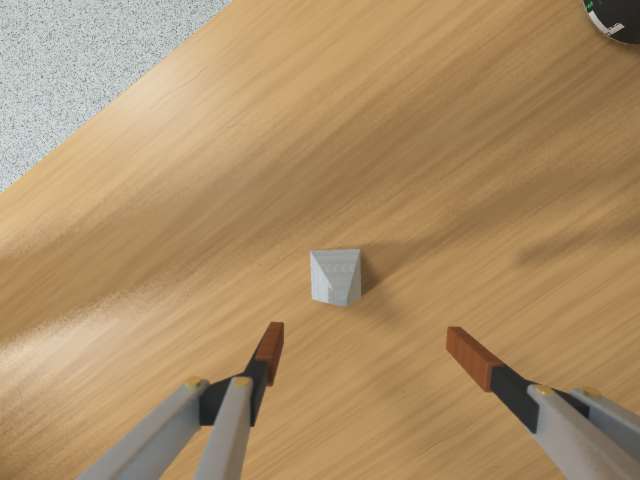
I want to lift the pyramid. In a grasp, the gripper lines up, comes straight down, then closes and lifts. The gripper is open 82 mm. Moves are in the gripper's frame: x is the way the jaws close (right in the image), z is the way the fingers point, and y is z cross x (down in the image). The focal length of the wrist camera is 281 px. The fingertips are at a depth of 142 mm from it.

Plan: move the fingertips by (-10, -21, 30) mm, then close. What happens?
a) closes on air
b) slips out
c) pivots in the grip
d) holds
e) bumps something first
d

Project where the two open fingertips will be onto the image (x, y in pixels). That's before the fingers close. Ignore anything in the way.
(274, 278) and (411, 281)

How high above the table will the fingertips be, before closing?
40 mm

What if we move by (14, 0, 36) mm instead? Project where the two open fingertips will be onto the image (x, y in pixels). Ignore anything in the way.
(313, 309) and (443, 312)

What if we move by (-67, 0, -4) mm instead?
(144, 333) and (312, 338)
